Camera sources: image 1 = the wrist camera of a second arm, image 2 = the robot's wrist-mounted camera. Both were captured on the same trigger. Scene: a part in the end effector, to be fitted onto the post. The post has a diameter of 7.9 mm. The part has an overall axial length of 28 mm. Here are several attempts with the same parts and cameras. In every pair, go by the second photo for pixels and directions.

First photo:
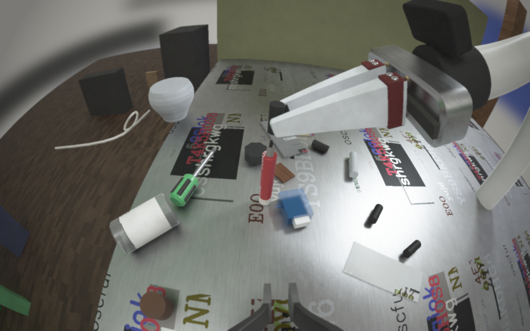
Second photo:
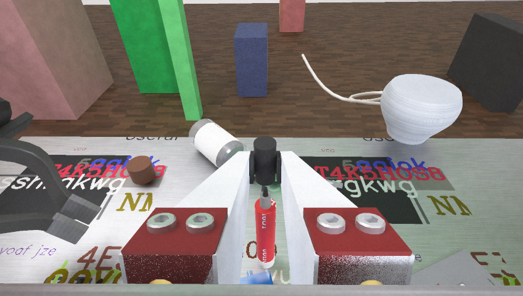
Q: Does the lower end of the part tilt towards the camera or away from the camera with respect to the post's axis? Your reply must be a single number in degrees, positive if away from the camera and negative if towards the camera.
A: -0.3
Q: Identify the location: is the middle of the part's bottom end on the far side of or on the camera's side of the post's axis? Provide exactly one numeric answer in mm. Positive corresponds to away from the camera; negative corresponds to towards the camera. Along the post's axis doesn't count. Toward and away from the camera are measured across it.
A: -1.7
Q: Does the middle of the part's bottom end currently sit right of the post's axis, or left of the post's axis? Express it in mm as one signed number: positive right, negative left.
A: 0.0
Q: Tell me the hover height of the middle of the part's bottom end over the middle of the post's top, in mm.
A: 10.6 mm

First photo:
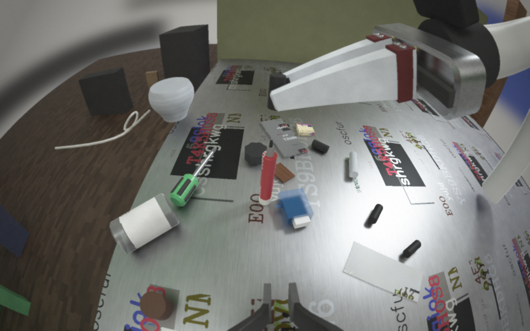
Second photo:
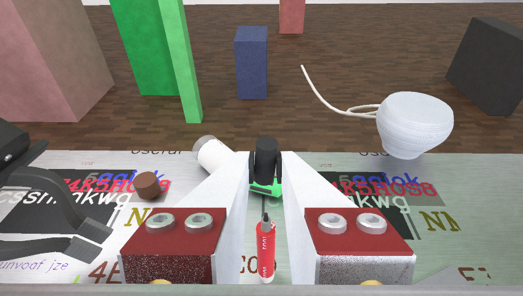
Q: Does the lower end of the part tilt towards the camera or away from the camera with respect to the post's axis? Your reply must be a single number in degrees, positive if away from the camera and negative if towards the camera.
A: 0.0
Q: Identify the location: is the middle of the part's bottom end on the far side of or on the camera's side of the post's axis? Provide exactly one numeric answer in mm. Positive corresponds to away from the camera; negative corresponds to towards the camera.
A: 0.2
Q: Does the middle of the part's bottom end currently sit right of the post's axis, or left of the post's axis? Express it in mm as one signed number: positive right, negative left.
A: -1.3
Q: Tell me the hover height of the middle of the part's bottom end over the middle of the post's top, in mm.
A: 35.9 mm

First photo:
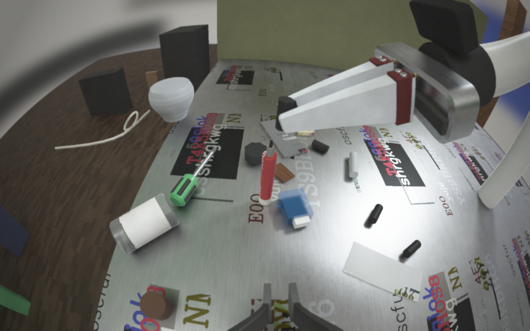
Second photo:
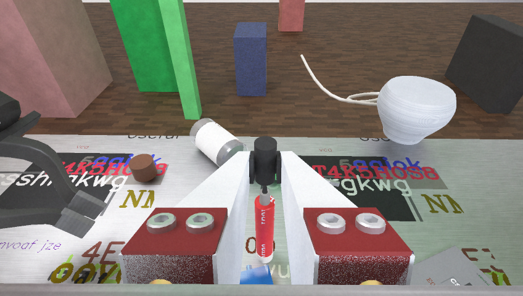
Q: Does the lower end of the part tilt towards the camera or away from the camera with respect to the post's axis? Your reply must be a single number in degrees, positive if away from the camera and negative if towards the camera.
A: 0.0
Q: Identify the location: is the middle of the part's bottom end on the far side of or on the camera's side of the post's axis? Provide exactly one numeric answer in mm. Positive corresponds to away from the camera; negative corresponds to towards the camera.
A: -8.3
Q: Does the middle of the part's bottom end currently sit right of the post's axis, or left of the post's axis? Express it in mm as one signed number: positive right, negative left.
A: 0.1
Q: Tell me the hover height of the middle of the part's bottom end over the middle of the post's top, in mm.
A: 15.4 mm

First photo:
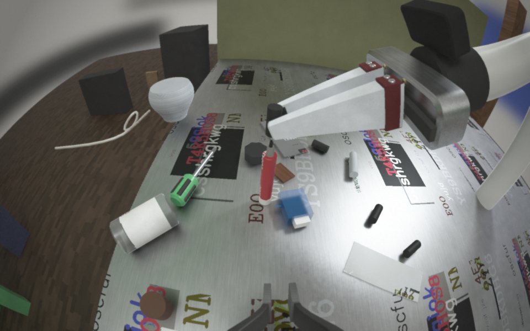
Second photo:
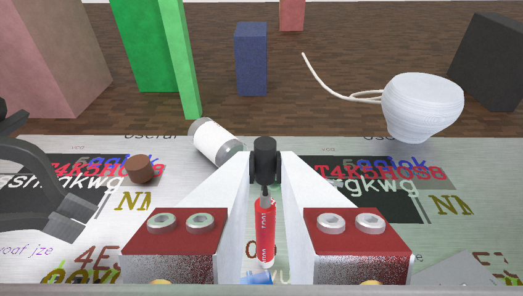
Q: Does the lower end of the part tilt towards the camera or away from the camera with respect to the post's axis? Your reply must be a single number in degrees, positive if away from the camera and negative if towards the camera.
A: 0.0
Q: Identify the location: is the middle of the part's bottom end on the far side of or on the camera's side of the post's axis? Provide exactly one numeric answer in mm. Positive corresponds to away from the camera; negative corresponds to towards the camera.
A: 0.0
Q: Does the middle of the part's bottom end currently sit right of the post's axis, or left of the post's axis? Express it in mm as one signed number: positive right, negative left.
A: 0.0
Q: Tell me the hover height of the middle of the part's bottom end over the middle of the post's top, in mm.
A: 7.8 mm
